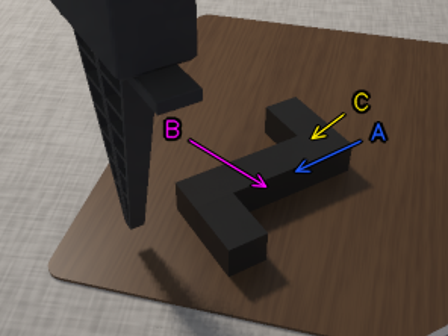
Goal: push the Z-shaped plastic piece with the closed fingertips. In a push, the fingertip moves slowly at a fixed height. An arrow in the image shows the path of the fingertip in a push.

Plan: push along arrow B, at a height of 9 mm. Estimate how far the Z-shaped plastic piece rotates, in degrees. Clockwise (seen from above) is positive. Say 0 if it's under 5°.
-15
